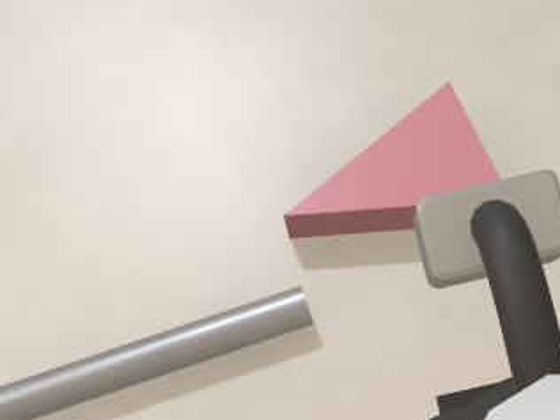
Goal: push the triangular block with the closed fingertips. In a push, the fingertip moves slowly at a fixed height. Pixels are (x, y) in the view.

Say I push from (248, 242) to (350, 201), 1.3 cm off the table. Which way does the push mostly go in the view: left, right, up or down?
right

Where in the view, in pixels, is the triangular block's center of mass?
(415, 176)

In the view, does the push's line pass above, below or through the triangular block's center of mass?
Through it

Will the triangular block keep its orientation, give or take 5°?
Yes.
